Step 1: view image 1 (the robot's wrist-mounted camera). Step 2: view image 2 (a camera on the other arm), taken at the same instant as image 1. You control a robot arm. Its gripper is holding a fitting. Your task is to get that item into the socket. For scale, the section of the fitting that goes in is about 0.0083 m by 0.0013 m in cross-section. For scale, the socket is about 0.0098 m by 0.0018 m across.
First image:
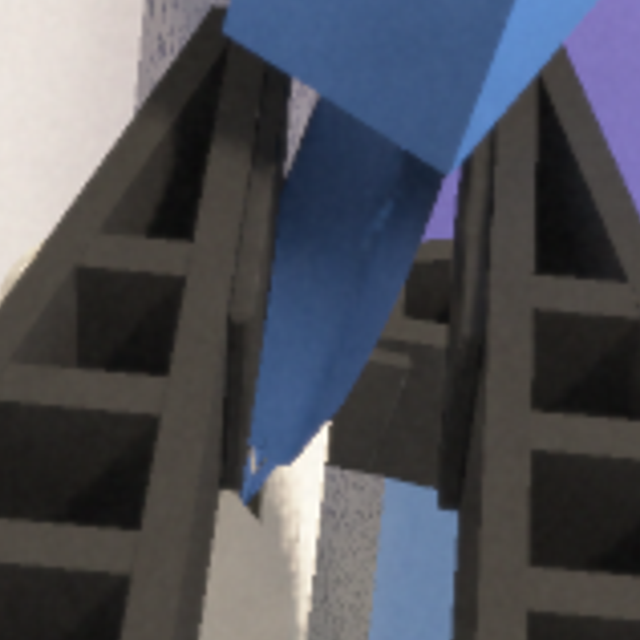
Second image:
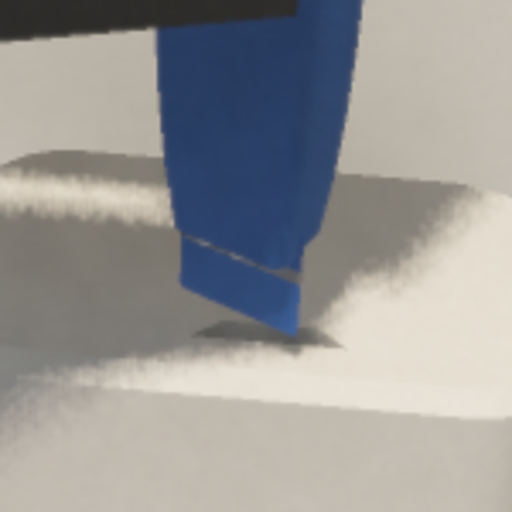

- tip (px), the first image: (268, 462)
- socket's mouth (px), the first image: (255, 460)
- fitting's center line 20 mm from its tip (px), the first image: (329, 286)
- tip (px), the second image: (242, 306)
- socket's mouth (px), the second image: (269, 333)
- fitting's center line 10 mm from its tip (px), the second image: (249, 176)
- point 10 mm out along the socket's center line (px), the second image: (282, 198)
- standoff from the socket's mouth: 3 mm
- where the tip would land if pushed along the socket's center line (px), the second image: (240, 339)
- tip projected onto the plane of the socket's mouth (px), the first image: (264, 484)

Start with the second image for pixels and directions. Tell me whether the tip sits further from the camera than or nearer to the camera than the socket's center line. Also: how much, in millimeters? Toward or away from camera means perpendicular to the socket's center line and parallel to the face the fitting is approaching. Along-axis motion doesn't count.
nearer, 1 mm

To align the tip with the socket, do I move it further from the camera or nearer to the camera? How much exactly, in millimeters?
further, 1 mm

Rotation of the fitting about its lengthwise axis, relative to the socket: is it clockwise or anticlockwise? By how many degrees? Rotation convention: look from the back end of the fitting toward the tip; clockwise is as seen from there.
clockwise, 28°

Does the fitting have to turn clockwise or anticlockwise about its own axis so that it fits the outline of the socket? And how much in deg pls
anticlockwise, 28°

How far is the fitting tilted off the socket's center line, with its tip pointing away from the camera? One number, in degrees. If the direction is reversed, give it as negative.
+5

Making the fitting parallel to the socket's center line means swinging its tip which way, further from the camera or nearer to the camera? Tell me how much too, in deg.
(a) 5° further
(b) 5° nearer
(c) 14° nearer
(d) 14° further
b

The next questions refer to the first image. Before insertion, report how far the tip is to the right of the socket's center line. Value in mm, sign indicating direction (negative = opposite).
+1
